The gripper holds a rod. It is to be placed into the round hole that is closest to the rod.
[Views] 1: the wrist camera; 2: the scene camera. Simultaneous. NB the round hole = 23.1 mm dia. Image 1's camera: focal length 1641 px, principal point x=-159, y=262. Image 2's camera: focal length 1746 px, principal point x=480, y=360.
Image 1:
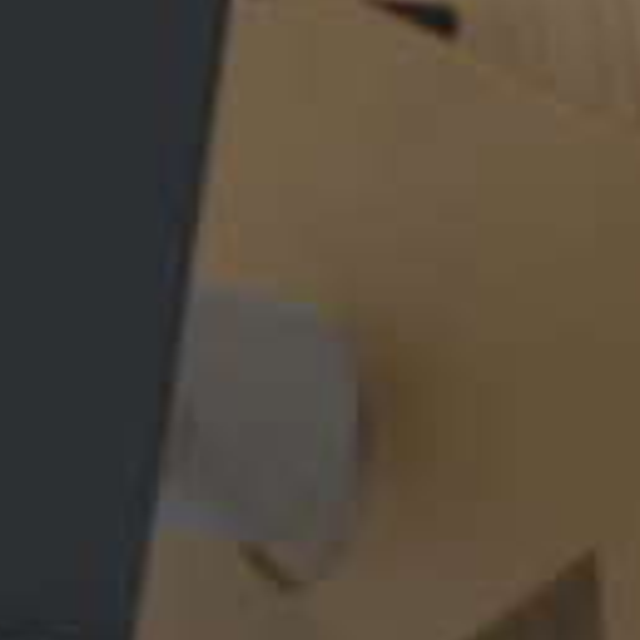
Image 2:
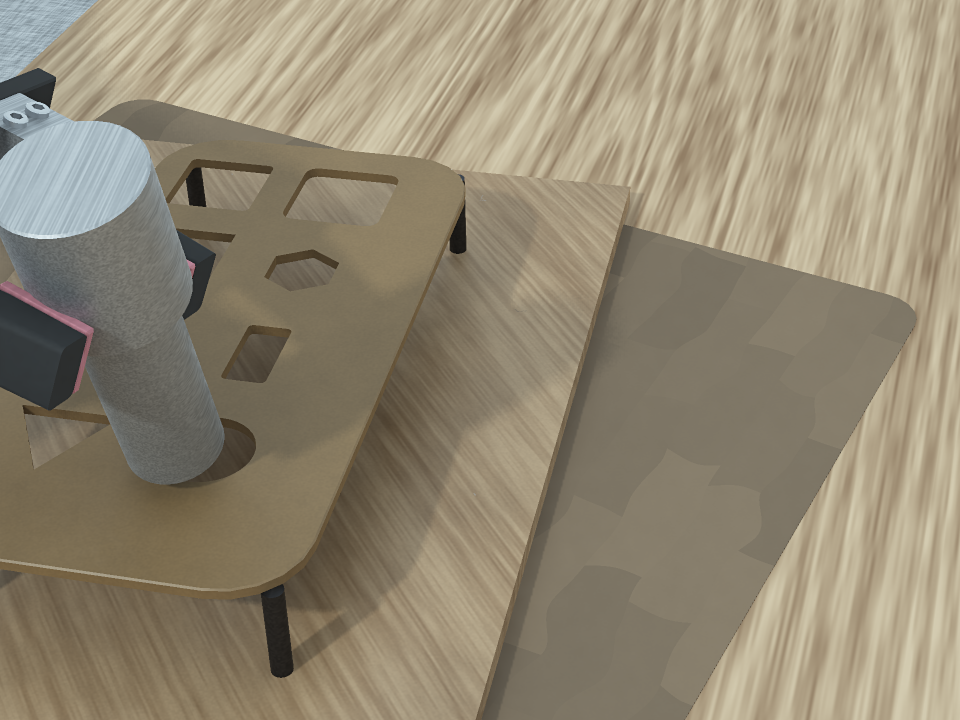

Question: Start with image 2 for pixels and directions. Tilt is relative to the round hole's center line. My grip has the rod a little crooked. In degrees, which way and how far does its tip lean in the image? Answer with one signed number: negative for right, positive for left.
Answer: -8°
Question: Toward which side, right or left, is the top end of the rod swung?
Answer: left
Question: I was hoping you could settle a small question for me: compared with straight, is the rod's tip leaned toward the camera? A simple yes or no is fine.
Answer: No
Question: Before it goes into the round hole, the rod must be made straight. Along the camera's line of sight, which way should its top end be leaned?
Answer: Away from the camera
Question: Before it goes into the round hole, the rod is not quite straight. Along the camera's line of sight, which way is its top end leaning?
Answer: Toward the camera
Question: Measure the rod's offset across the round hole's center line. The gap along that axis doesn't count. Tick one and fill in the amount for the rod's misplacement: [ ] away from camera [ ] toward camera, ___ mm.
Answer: Toward camera, 5 mm
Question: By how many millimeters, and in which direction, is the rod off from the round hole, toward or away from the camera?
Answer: 5 mm toward the camera
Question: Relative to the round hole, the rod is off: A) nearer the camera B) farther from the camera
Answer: A
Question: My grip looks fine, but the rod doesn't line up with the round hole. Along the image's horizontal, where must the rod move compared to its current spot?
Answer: To the right of it.
